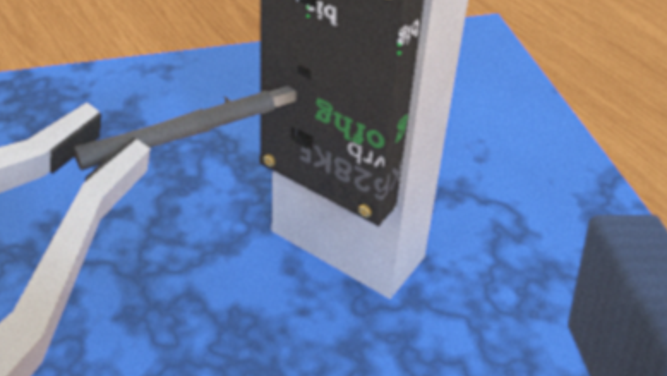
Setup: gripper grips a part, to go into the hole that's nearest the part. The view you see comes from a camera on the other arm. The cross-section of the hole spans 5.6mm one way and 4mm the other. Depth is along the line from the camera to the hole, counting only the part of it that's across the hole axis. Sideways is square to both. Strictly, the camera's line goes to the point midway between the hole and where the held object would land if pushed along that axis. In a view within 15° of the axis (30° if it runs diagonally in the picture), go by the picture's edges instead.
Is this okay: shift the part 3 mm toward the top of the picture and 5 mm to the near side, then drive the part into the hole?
No. Tilt the part's back end 21.1° toward the bottom of the picture and 15.5° to the near side, pivoting on its leading end. Roll it 15.8° clockwise, as seen from its back end. Then make that move, and slide it straight in.

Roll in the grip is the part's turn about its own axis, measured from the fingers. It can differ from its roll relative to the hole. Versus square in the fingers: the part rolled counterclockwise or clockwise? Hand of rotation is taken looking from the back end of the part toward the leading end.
Counterclockwise

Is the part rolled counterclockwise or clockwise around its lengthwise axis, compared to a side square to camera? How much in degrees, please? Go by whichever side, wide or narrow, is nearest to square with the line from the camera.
Can't tell exactly from this view: probably between 42.0° clockwise and 1.0° clockwise. I'd look again from closer, or from another side.
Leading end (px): [292, 93]
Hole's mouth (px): [304, 72]
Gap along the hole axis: 5 mm
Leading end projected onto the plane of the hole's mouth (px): [301, 85]
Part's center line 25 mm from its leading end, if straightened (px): [246, 132]
